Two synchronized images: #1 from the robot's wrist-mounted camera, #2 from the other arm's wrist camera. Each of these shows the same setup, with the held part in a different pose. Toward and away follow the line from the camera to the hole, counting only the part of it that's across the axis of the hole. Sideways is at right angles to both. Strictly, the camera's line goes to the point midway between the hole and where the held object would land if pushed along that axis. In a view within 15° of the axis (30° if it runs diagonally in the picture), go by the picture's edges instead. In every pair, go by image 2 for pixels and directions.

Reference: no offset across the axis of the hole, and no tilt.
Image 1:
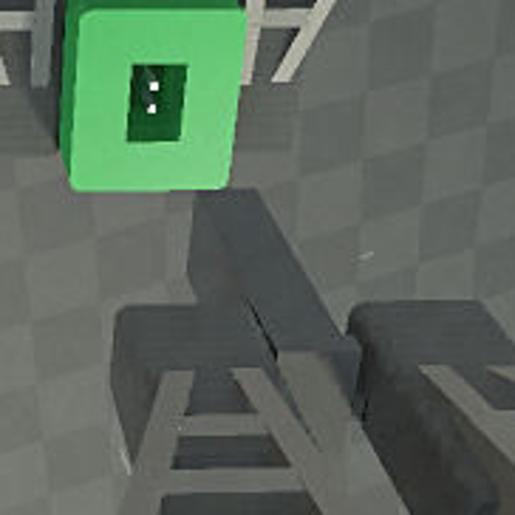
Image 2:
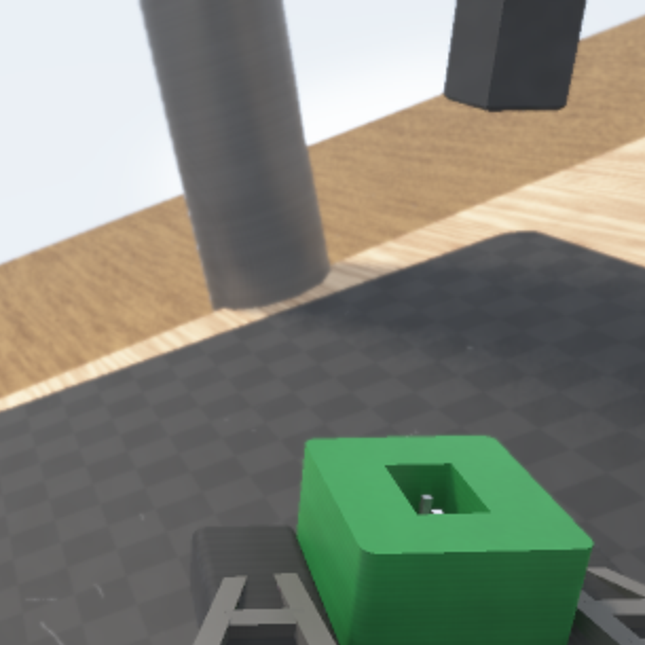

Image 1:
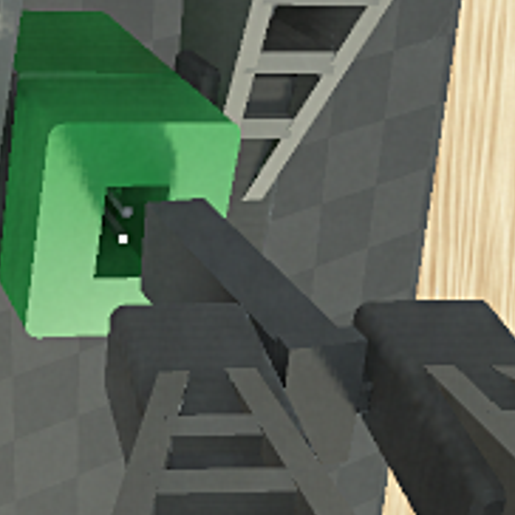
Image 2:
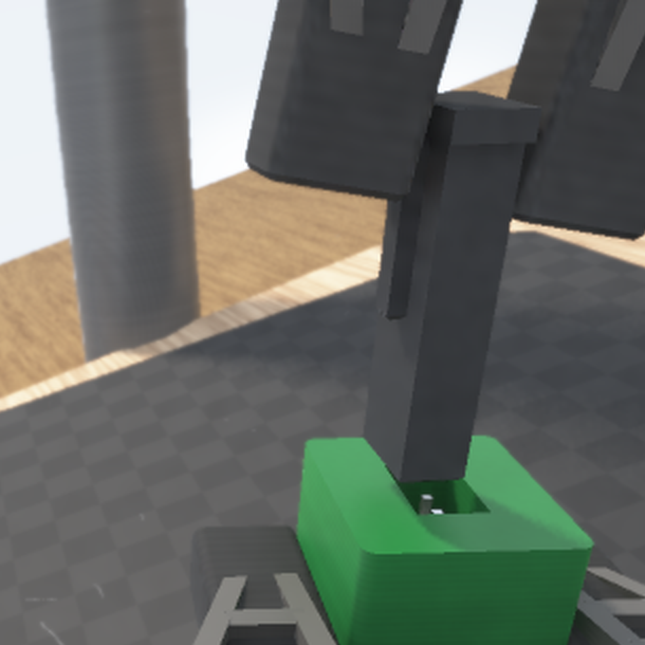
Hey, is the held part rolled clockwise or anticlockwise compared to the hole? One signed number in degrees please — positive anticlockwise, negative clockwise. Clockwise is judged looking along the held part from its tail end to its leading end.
4

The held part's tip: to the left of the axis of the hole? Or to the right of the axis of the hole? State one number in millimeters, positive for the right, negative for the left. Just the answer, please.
-2

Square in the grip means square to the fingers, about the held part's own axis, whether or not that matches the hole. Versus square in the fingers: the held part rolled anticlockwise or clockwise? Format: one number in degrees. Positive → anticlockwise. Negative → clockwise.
0

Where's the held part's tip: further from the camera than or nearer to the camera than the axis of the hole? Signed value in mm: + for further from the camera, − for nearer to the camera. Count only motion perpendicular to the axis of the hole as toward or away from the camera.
-1

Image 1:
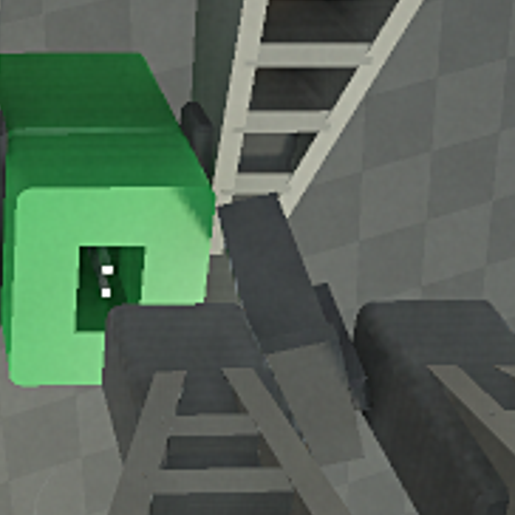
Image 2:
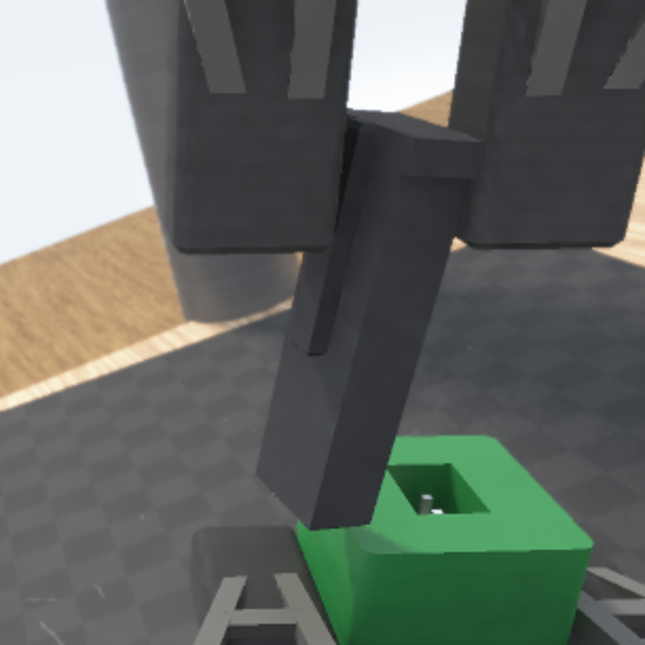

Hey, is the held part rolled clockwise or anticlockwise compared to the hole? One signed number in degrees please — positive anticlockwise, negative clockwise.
18

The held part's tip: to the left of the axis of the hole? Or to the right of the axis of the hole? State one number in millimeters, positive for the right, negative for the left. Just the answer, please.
-9

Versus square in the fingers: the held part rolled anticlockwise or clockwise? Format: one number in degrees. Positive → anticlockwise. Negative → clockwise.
18

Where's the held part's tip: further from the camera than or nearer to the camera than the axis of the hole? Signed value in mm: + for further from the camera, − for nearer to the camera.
-9

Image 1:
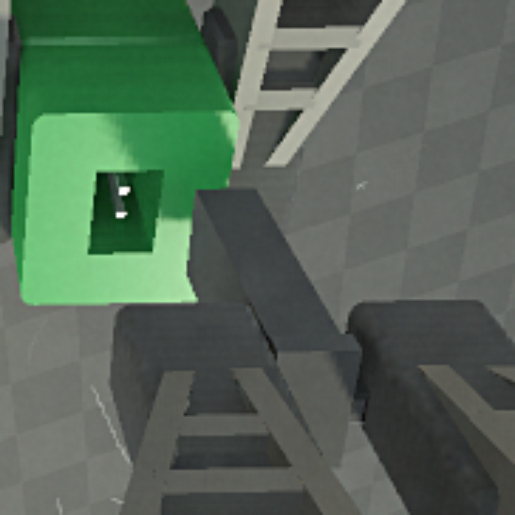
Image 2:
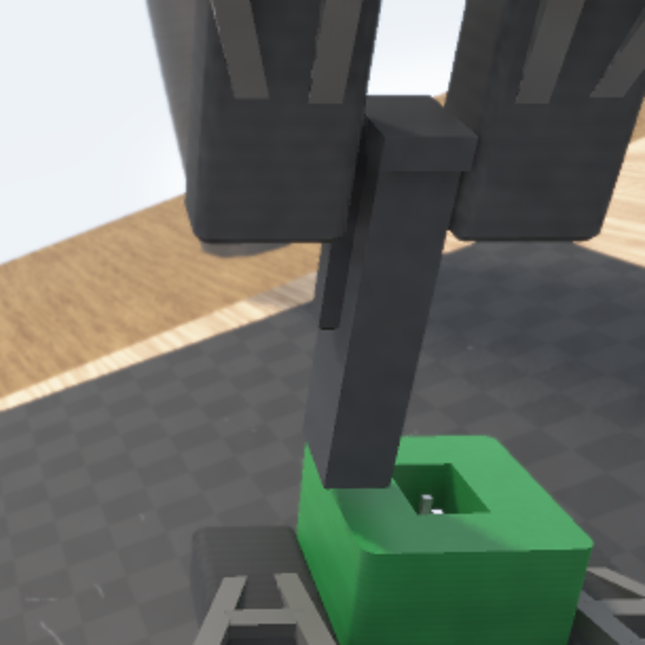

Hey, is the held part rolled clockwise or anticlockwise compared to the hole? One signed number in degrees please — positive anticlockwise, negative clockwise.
0

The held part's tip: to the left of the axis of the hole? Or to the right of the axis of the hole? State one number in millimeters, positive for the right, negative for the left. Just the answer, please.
-7

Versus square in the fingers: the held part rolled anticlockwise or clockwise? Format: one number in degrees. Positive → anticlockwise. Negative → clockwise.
0

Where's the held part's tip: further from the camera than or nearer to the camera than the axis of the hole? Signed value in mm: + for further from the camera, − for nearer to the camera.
-2
